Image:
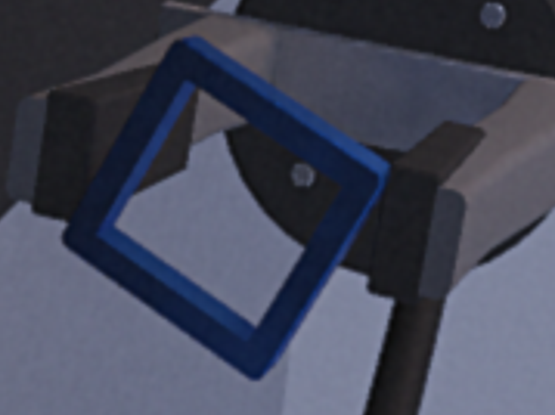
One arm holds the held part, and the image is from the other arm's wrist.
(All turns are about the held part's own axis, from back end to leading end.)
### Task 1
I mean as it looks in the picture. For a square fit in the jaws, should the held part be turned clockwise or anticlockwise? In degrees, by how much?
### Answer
21° anticlockwise
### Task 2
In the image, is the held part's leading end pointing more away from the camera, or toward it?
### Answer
toward
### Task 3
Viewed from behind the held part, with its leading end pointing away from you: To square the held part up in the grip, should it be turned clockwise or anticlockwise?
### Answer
clockwise
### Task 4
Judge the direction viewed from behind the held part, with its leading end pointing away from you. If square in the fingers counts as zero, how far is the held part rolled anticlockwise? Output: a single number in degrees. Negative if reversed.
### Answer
+21
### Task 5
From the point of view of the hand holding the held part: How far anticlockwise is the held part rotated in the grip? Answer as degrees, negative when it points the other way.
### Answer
+21
